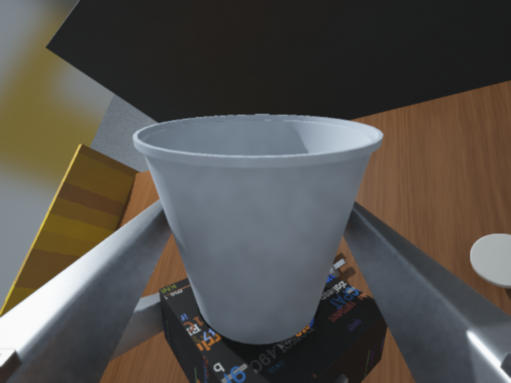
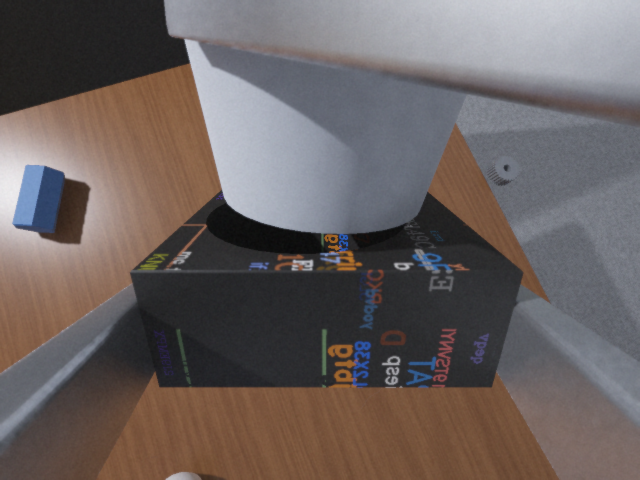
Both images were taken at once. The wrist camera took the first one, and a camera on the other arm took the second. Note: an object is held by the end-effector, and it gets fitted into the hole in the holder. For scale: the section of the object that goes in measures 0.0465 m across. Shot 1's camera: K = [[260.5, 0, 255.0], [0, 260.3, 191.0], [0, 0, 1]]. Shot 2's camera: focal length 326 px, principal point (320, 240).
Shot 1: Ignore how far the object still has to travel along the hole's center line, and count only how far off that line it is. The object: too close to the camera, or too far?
Too close
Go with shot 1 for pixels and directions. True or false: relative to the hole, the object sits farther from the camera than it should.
False
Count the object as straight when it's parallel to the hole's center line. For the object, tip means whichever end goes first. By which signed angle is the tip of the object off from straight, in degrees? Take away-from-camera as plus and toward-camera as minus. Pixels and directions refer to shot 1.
+5°
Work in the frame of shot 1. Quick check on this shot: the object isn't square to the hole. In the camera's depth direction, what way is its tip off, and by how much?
Away from the camera, 5°
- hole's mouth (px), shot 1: (258, 294)
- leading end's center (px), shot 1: (258, 290)
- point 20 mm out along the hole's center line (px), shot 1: (258, 252)
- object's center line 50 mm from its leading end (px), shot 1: (257, 169)
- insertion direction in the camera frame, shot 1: [-0.01, 0.95, 0.30]
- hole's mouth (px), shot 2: (307, 212)
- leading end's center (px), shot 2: (322, 192)
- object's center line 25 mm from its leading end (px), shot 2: (330, 78)
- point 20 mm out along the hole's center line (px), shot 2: (306, 132)
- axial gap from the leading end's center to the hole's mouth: 6 mm
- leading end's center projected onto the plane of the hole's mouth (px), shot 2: (322, 217)
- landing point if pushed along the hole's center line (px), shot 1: (257, 303)
